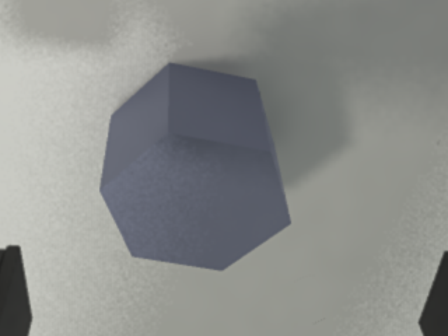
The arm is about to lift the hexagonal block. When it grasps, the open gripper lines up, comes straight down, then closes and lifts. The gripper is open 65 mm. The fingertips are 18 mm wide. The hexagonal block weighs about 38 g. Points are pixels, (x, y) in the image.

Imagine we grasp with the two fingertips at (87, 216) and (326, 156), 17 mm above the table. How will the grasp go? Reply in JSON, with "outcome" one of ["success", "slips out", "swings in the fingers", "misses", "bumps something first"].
{"outcome": "success"}
